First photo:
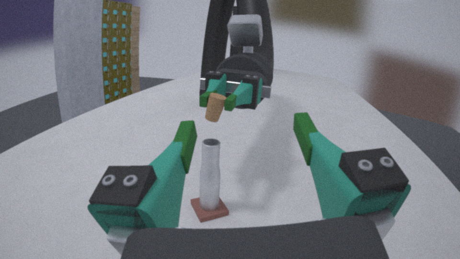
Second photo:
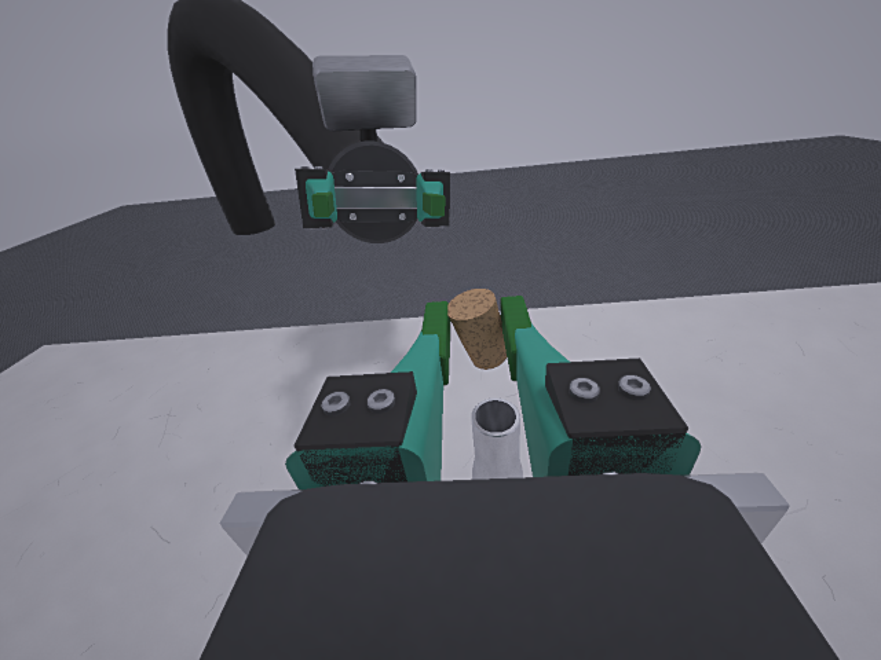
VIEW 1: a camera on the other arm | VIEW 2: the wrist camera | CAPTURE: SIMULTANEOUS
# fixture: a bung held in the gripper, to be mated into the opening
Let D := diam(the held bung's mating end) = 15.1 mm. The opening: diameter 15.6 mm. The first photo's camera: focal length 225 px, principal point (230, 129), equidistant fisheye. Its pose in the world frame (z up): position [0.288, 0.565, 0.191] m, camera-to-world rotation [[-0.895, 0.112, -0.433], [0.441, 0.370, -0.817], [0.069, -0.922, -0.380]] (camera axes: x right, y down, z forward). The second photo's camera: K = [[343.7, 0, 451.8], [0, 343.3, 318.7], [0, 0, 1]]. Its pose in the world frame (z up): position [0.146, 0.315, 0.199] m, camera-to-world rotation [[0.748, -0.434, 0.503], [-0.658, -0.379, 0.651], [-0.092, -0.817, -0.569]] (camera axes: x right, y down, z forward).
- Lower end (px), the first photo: (211, 119)
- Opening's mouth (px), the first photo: (211, 142)
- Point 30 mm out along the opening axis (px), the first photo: (212, 113)
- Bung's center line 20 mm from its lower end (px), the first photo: (217, 99)
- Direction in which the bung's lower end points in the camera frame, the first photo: [-0.30, 0.87, 0.40]
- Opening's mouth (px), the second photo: (495, 415)
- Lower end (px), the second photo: (489, 355)
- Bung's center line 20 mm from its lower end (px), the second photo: (473, 311)
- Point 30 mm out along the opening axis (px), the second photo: (493, 356)
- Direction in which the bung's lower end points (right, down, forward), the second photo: [0.32, 0.76, 0.56]
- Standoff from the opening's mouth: 26 mm
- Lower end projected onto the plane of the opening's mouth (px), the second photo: (491, 406)
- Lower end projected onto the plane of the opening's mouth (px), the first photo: (210, 144)

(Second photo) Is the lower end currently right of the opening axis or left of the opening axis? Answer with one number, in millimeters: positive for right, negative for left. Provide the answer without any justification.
-1

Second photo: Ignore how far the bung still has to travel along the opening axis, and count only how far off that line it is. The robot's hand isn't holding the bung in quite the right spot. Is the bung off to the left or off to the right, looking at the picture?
It's off to the left.

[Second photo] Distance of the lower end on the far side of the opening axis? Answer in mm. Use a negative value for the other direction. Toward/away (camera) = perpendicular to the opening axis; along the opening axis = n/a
5

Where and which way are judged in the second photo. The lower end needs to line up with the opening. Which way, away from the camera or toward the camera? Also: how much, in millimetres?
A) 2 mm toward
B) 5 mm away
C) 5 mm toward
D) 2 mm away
C

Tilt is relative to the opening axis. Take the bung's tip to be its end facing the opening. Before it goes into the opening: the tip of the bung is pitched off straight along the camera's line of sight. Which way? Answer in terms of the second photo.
Away from the lens

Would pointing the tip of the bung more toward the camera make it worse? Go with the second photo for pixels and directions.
No

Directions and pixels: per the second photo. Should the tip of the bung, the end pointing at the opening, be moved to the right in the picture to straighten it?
No

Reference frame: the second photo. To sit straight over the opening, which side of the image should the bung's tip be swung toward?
Left
